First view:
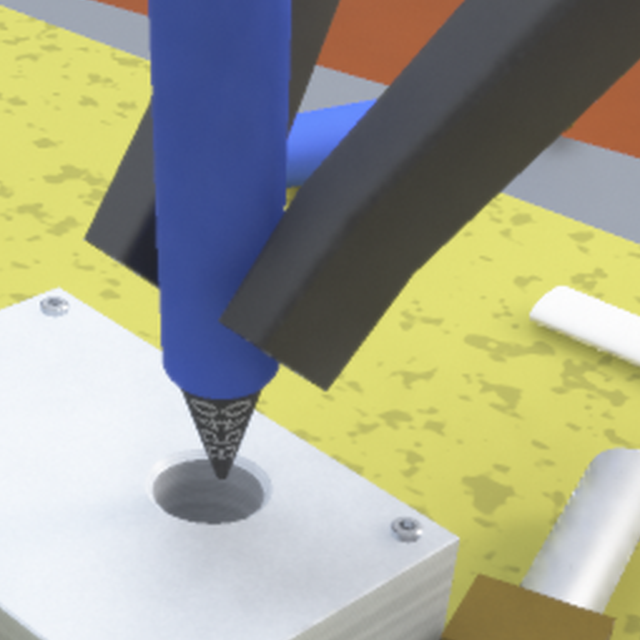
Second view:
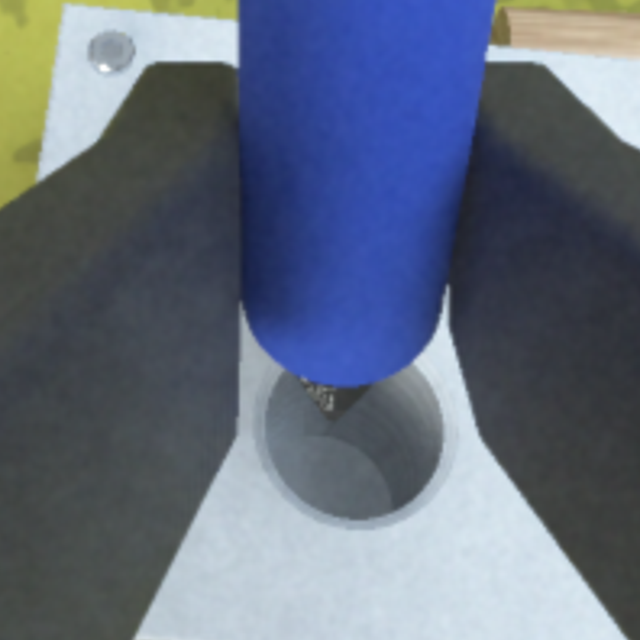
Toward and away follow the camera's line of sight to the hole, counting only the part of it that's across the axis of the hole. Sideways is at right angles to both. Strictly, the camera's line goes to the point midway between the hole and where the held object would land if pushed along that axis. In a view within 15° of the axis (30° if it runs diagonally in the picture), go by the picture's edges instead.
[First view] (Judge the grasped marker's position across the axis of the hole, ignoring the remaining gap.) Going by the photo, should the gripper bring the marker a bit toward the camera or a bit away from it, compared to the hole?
A bit away from the camera, 1.6 mm.

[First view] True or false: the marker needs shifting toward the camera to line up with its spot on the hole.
False

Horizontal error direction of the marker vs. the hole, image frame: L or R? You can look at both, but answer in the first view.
R

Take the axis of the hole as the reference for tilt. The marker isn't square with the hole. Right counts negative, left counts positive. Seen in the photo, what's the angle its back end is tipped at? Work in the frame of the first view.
3°

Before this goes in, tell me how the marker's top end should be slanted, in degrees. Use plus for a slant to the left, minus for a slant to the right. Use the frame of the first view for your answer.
-3°

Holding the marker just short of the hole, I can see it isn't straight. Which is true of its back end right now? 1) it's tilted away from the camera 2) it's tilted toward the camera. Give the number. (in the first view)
2

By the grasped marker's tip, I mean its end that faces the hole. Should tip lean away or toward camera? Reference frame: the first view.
toward
